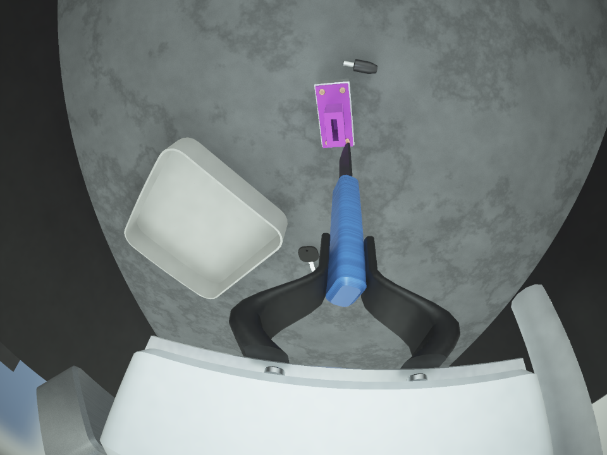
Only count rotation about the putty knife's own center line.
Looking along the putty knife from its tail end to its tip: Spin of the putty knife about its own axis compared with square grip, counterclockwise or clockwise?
clockwise

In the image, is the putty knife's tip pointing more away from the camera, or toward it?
away

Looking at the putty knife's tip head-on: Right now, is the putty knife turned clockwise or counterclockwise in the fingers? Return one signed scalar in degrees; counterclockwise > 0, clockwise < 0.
19

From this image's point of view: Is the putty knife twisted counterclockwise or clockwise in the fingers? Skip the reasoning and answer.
clockwise

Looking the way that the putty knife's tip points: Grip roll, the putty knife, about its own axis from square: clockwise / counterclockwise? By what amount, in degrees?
19° clockwise
